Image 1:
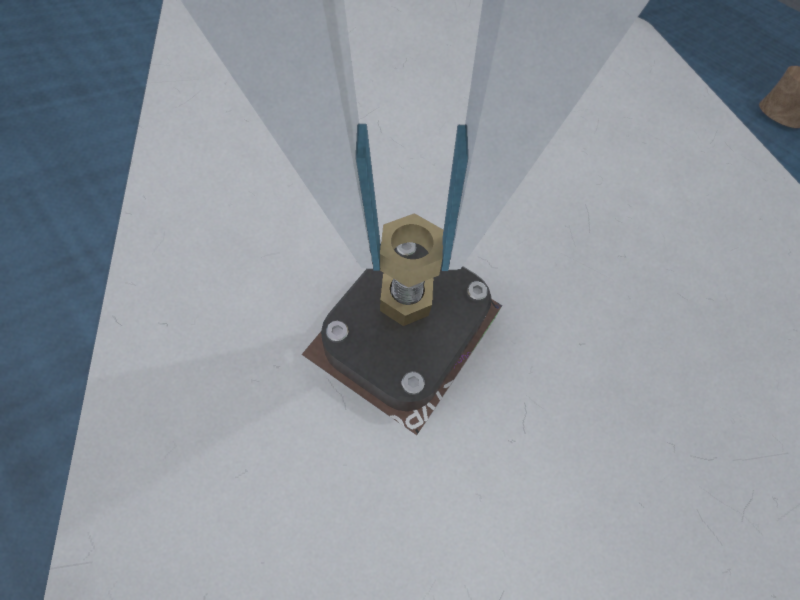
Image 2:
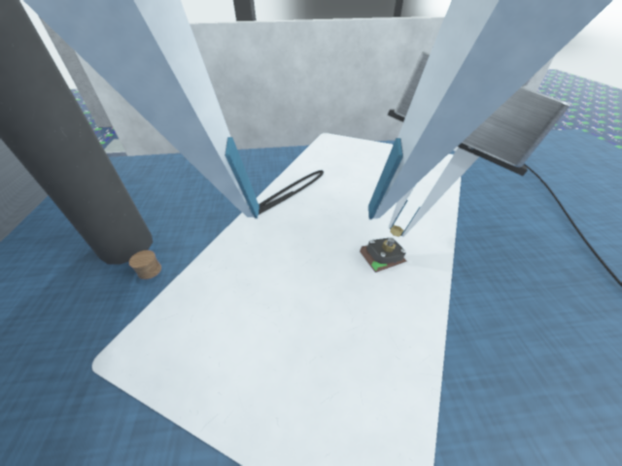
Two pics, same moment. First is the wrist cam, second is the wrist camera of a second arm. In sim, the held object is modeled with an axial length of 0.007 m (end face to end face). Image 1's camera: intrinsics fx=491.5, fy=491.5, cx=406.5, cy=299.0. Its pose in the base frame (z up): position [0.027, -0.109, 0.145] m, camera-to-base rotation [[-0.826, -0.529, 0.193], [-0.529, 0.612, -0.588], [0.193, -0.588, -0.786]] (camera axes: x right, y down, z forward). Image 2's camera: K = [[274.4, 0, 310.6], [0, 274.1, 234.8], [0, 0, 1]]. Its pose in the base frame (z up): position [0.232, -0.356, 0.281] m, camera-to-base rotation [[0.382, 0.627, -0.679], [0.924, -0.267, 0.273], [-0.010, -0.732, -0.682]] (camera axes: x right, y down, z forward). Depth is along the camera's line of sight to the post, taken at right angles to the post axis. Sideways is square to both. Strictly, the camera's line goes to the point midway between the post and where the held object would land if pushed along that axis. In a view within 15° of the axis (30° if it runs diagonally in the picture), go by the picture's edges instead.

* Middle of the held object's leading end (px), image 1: (410, 259)
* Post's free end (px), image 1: (409, 273)
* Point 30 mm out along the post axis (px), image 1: (423, 192)
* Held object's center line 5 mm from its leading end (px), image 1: (411, 246)
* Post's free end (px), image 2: (391, 239)
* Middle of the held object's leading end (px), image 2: (395, 233)
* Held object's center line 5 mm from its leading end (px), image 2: (397, 230)
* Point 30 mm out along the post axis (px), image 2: (401, 218)
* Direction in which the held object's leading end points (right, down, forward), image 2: [-0.20, 0.74, 0.64]
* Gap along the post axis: 9 mm
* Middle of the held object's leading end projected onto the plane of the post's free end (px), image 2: (392, 238)
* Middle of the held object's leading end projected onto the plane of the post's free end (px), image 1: (407, 278)
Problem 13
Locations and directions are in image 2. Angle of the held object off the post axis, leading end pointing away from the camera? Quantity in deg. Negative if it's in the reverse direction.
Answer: 2
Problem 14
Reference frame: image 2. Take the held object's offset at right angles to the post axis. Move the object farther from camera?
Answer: No
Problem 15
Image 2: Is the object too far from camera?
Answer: Yes
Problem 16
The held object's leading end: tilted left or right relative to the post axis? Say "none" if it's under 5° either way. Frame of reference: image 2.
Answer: none
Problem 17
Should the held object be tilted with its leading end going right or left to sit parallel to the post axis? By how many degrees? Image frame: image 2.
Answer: Right, 2°
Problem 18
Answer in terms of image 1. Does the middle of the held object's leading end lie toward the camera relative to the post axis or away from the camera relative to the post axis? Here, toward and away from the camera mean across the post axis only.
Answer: Toward
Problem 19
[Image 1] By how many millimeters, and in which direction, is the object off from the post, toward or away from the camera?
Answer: 1 mm toward the camera
